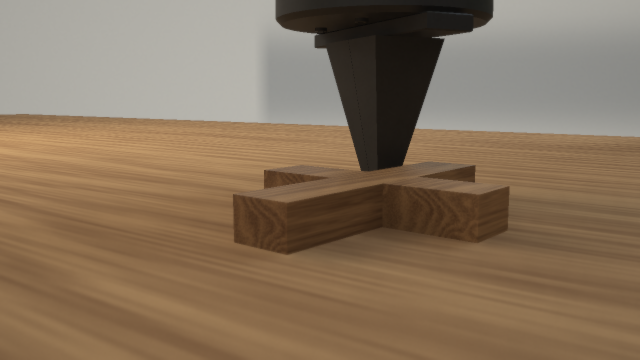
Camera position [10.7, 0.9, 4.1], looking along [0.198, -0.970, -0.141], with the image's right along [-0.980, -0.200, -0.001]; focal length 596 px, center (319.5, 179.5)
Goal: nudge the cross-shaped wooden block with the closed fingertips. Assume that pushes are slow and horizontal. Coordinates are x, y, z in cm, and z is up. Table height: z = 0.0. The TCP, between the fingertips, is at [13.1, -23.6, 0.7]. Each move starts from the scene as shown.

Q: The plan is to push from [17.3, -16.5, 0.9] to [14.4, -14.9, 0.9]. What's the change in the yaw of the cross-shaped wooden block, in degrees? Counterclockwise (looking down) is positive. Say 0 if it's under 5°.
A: 21

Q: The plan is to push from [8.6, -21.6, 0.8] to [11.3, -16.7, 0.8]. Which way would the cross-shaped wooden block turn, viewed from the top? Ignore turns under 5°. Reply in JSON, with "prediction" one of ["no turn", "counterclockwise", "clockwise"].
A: {"prediction": "clockwise"}

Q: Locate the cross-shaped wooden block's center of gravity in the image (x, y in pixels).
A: [374, 197]

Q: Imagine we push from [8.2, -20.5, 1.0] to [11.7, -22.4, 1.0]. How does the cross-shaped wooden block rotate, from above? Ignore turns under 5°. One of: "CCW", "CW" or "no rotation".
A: CCW

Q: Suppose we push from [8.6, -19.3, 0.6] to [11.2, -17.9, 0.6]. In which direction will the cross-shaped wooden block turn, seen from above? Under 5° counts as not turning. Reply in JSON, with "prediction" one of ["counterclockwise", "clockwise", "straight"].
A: {"prediction": "clockwise"}

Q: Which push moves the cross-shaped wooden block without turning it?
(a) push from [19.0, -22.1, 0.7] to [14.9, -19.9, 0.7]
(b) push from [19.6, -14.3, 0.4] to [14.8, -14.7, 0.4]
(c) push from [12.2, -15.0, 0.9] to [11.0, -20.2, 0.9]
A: (a)
